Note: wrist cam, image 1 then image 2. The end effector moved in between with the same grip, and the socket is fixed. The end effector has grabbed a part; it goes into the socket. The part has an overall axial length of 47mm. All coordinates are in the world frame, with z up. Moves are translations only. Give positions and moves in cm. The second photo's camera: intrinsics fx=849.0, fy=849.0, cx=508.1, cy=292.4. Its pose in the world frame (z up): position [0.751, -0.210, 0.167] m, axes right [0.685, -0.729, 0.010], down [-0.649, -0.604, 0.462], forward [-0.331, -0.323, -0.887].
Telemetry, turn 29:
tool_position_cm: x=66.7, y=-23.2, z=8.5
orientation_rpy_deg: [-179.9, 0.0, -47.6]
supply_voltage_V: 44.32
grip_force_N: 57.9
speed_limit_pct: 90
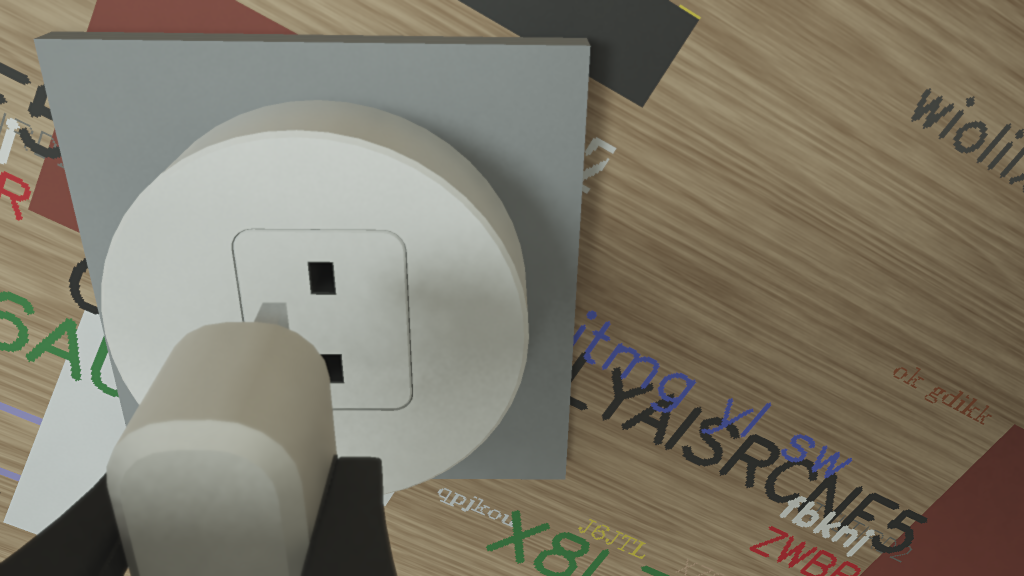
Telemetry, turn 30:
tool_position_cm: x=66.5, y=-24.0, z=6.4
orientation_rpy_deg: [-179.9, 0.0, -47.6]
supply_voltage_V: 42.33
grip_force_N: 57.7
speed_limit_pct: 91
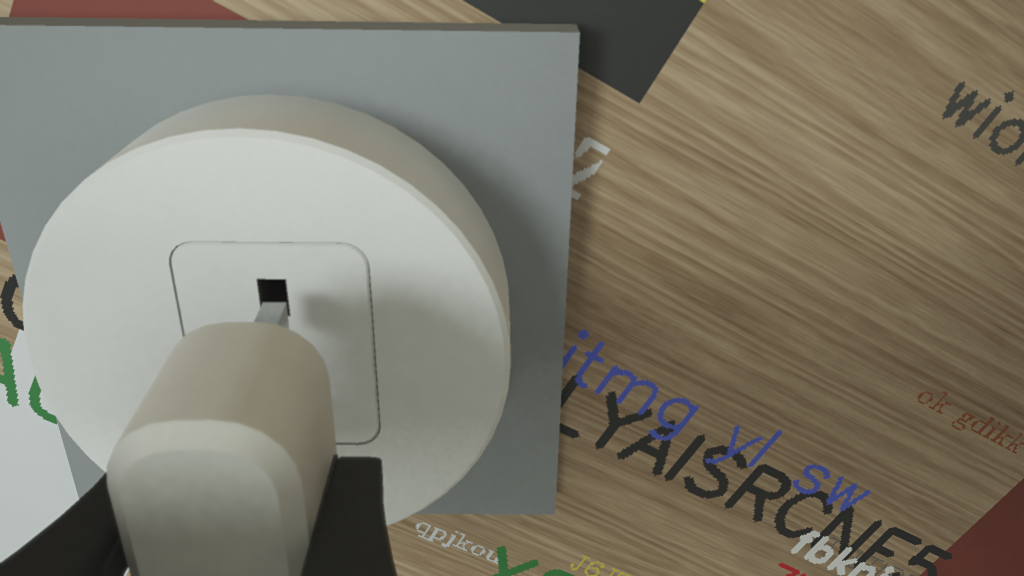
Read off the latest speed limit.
91%
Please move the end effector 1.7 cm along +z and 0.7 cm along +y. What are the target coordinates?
x=66.5, y=-23.3, z=8.1
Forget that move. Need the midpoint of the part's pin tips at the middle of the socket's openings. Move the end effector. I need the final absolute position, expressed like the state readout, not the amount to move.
x=66.4, y=-23.8, z=5.7
